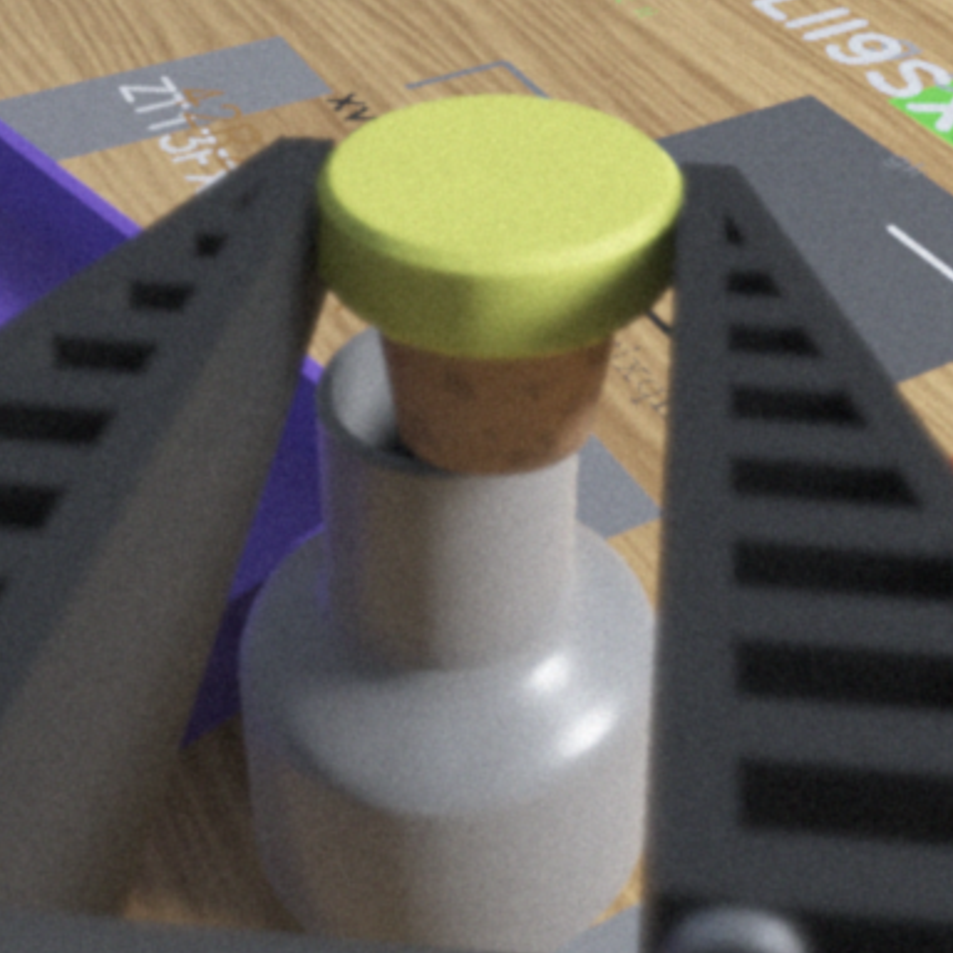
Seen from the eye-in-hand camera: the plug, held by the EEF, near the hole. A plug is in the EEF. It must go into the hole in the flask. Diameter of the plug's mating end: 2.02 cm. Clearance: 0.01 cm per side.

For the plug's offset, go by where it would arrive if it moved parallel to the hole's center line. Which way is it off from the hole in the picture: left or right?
Right

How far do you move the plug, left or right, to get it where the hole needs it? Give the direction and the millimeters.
4 mm left

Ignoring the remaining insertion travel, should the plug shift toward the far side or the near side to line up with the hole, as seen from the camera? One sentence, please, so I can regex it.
It should shift toward the far side.

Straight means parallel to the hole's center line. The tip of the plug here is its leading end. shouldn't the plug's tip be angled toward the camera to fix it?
no

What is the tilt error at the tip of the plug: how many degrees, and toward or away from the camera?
4° toward the camera
